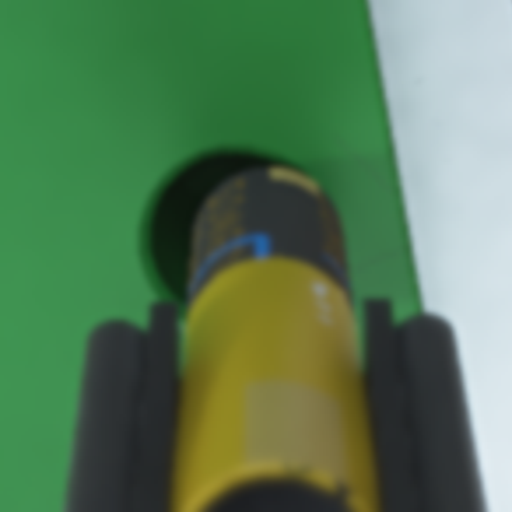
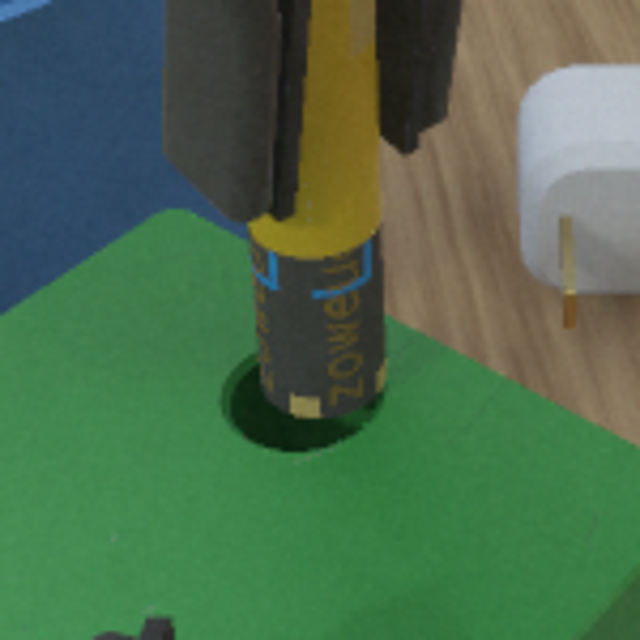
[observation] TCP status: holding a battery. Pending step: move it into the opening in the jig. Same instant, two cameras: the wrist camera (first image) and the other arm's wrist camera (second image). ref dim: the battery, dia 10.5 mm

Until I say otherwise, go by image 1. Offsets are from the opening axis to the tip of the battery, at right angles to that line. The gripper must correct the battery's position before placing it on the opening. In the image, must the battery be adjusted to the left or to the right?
To the left
